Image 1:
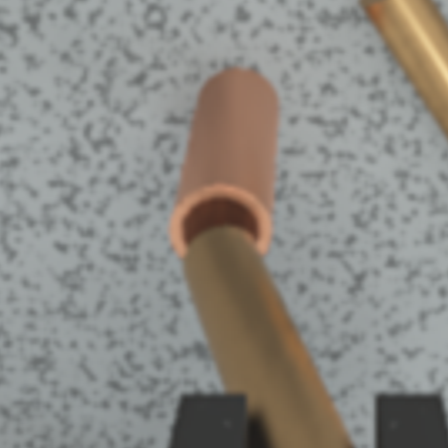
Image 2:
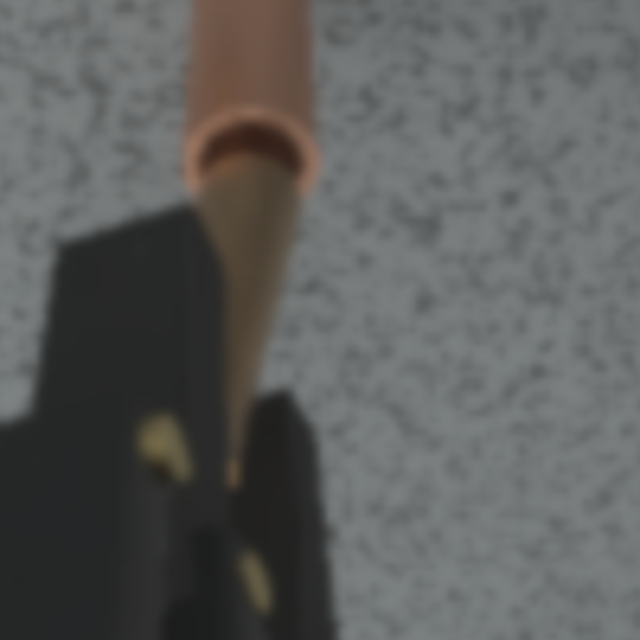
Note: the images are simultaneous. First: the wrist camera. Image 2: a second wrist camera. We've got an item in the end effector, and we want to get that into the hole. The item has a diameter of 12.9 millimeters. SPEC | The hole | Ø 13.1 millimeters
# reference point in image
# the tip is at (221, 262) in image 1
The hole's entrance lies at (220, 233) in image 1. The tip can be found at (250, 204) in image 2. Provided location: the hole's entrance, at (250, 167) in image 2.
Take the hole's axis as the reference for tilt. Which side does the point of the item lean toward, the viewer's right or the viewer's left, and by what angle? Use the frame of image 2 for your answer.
The viewer's right, 7°
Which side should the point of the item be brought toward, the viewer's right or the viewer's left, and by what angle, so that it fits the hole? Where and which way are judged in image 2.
The viewer's left, 7°
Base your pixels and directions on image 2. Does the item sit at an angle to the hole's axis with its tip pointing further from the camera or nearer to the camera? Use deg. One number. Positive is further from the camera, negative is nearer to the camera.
15
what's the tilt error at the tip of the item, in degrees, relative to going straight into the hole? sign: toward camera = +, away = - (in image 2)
-15°
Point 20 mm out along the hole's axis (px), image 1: (210, 301)
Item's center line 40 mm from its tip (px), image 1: (285, 416)
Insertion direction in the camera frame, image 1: [0.00, -0.29, 0.96]
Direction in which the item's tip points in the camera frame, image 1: [-0.28, -0.26, 0.92]
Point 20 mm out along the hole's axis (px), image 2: (249, 268)
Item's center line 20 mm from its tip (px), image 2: (227, 271)
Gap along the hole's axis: 8.6 mm
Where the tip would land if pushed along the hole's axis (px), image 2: (250, 162)
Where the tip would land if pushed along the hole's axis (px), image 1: (224, 234)
